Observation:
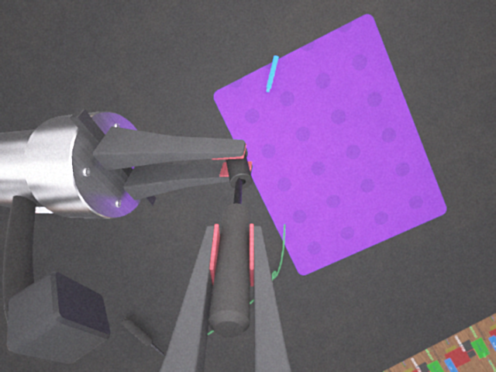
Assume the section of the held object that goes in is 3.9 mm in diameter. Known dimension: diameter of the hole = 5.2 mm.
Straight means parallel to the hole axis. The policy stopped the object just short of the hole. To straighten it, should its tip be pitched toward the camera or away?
Its tip should be pitched toward the camera.

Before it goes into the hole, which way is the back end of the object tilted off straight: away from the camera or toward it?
The back end is tilted 17.4° toward the camera.

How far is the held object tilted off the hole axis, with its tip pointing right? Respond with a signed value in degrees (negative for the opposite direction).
8.0

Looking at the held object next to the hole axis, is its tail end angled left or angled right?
Left

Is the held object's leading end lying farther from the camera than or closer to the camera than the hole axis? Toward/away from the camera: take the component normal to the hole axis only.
Closer

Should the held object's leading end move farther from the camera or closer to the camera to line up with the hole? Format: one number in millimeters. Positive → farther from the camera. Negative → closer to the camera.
5.5
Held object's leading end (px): (239, 177)
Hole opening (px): (241, 182)
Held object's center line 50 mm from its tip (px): (234, 240)
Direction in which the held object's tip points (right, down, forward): [0.01, -0.53, 0.85]
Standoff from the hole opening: 1.5 mm
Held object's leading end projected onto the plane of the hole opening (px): (238, 175)
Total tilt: 19.1°
